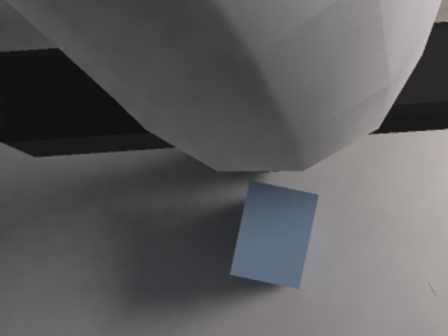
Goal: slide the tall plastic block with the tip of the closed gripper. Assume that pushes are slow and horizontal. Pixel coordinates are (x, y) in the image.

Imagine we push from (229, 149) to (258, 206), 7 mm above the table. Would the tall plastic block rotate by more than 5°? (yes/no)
no
